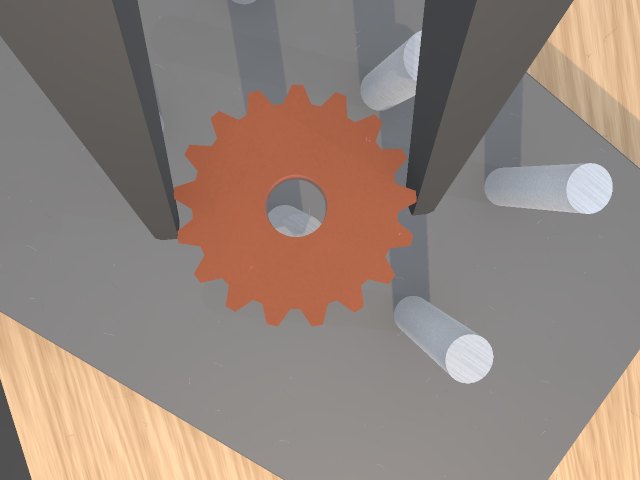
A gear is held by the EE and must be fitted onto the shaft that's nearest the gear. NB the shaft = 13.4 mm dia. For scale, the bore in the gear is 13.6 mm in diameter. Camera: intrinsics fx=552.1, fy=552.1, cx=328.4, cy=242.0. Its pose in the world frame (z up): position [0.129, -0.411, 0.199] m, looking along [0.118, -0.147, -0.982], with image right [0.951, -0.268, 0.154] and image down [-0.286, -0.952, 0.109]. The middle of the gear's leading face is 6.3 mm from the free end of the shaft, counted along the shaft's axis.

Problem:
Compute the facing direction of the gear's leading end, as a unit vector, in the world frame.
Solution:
[0.07, -0.15, -0.99]
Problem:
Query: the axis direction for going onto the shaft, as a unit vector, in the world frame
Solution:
[0.00, 0.00, -1.00]
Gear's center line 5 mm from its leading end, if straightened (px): (298,209)
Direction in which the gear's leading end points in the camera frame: [-0.05, 0.02, 1.00]
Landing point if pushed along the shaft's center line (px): (294,207)
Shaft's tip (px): (300,240)
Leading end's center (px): (296,208)
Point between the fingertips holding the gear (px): (297,218)
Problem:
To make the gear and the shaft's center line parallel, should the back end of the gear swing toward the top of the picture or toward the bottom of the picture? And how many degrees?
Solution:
7.3° down
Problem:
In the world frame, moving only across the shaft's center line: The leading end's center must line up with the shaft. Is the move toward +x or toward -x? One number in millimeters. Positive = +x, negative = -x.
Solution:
-0.8
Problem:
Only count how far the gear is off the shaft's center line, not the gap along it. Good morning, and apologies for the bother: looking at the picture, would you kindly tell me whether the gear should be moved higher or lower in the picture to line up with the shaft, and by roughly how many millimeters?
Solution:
Lower, by 8.2 mm
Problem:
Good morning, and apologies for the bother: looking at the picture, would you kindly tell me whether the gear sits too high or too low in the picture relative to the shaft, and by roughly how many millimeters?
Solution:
Too high, by 8.2 mm
